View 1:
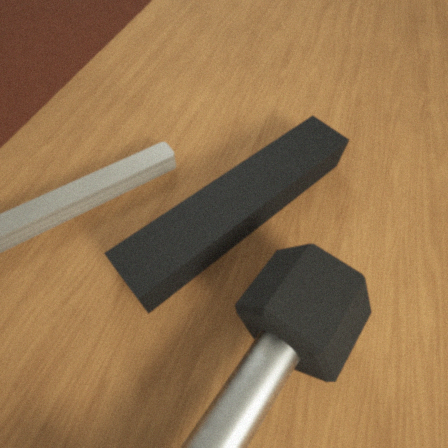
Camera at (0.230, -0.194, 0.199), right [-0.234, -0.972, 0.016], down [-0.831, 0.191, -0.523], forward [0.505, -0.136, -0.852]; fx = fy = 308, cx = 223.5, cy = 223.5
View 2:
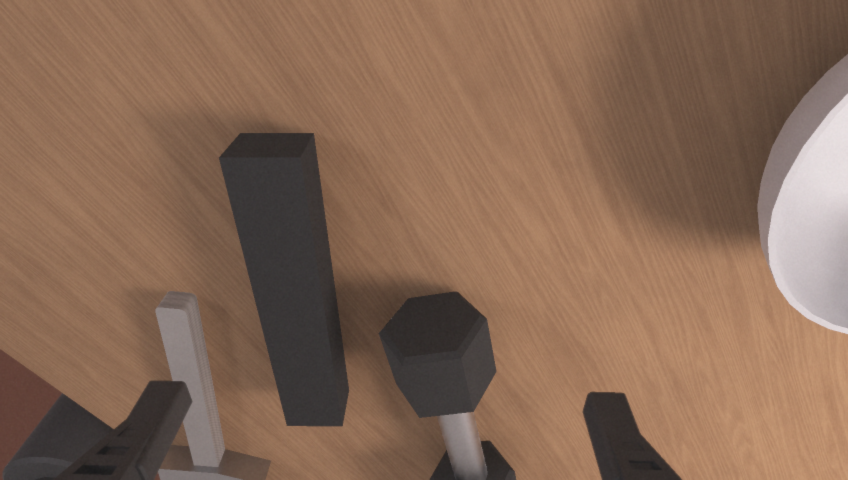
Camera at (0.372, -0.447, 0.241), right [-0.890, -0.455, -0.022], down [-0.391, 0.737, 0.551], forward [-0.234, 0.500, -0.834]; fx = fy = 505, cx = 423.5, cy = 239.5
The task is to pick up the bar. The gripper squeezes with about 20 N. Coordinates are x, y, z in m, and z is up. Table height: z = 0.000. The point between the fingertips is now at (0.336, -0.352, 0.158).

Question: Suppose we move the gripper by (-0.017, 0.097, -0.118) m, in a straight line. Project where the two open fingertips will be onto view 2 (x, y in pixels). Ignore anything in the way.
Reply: (270, 332) and (448, 336)

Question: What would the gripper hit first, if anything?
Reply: The dumbbell

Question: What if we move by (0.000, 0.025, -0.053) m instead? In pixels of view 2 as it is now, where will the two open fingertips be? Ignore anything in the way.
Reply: (234, 314) and (505, 320)

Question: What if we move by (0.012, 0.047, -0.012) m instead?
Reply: (133, 439) and (449, 448)

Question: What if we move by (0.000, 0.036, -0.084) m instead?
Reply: (252, 281) and (483, 287)

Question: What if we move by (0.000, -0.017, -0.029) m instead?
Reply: (246, 271) and (596, 280)

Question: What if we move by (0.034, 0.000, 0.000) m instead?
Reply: (44, 344) and (463, 355)

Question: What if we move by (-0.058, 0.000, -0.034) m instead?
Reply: (405, 365) and (702, 372)

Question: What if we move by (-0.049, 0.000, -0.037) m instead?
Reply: (382, 349) and (677, 357)

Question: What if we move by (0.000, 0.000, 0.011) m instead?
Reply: (170, 431) and (596, 442)
